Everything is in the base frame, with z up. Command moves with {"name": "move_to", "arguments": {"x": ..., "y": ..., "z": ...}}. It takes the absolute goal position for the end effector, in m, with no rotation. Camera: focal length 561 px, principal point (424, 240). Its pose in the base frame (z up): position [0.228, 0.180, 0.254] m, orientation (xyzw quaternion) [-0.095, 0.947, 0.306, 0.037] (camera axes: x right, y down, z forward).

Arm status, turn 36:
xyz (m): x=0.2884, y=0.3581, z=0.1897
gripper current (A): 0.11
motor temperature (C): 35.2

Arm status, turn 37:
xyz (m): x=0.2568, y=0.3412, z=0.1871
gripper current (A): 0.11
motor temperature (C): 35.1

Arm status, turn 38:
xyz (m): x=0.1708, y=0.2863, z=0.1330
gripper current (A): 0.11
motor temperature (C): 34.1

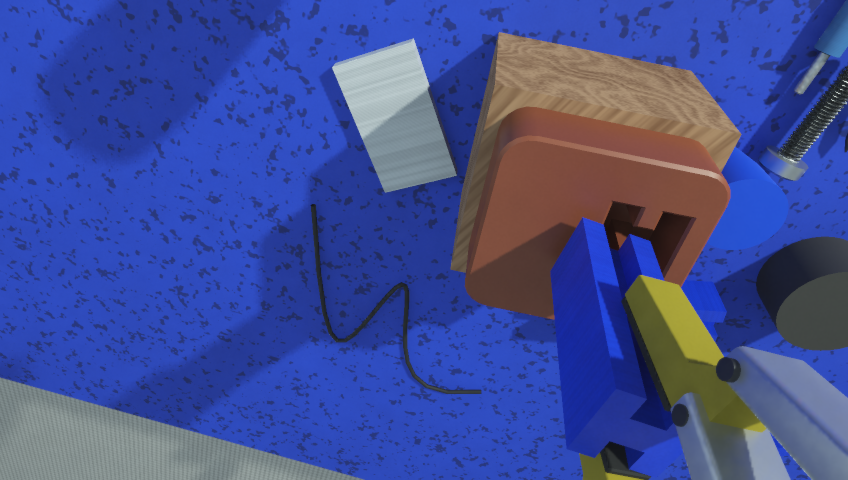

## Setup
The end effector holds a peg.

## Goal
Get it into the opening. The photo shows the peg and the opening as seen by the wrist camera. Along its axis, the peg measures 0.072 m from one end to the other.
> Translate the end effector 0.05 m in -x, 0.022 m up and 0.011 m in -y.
{"name": "move_to", "arguments": {"x": 0.1208, "y": 0.2753, "z": 0.1550}}
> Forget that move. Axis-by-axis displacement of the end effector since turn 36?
x=-0.1176, y=-0.0718, z=-0.0567
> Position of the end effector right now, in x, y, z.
x=0.1708, y=0.2863, z=0.1330
